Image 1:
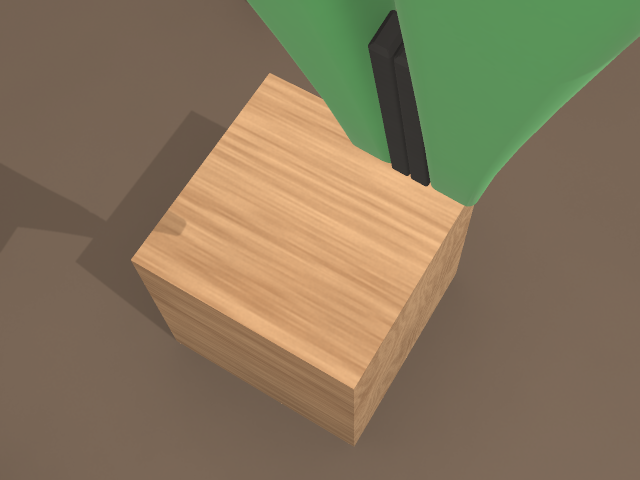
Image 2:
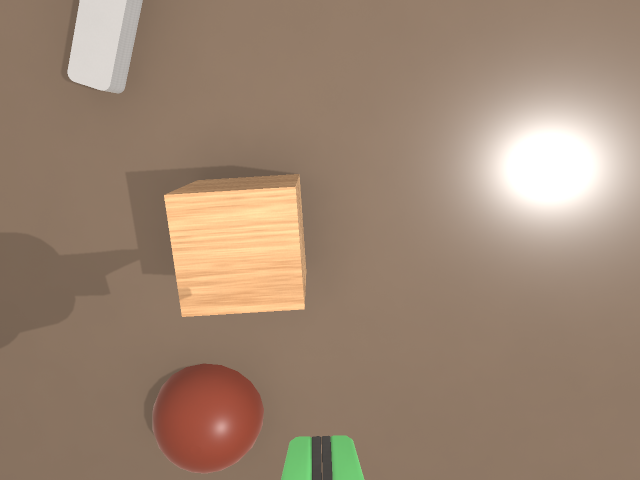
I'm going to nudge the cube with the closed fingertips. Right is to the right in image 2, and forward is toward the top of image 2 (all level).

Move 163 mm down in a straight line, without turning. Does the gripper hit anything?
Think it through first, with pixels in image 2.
Path of the gripper's tip: (321, 440) to (316, 263)
Height above the table: 161 mm to -2 mm
After 100 mm, a finger hits the cube at (304, 303).
Answer: Yes.
